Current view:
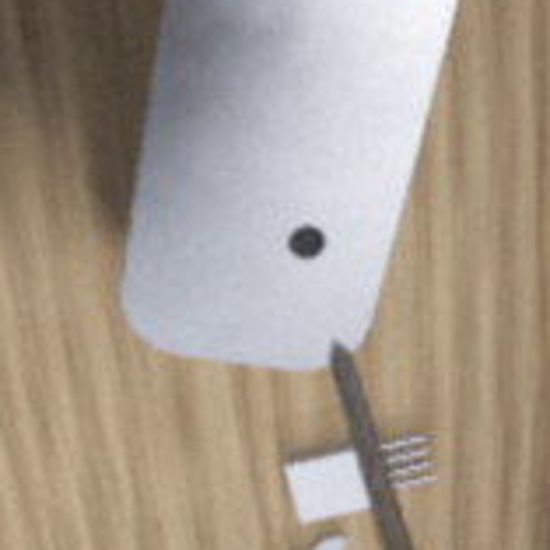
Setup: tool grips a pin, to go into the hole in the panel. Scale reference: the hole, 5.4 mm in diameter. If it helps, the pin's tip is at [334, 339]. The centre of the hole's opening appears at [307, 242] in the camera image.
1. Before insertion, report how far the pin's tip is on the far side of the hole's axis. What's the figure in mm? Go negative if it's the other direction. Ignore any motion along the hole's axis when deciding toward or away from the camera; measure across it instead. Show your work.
Tip at [334, 339], hole at [307, 242]
Gap along the axis ≈ 44.5 mm
Pushed straight in, it lands at [300, 174]
Its miss has a component of 68.0 px toward the camera
Scale that way ≈ 6.13 px/mm
Offset = 68.0 / 6.13 = 11.1 mm
Answer: -11.1

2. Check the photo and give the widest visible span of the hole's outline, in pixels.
36 px

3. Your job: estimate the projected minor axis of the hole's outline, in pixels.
32 px

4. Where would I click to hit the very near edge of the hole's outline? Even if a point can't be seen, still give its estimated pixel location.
[304, 226]

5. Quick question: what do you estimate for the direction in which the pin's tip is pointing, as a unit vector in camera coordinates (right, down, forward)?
[-0.08, -0.41, 0.91]

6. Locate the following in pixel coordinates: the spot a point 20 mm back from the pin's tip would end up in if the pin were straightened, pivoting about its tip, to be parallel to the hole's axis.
[357, 451]

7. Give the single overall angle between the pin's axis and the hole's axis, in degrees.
3°
